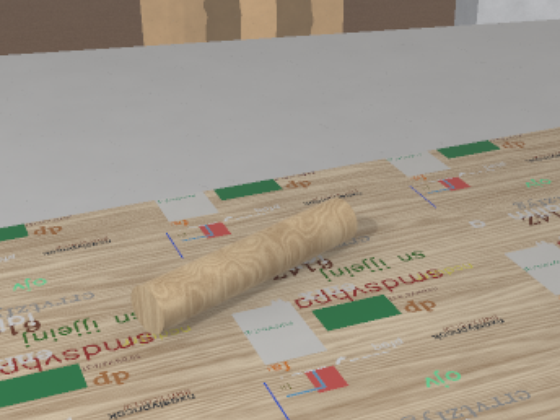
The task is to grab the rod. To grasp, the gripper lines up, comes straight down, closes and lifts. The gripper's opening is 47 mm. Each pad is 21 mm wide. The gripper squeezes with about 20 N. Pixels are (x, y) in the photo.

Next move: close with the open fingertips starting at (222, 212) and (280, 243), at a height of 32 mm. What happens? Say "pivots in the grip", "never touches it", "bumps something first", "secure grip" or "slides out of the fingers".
never touches it
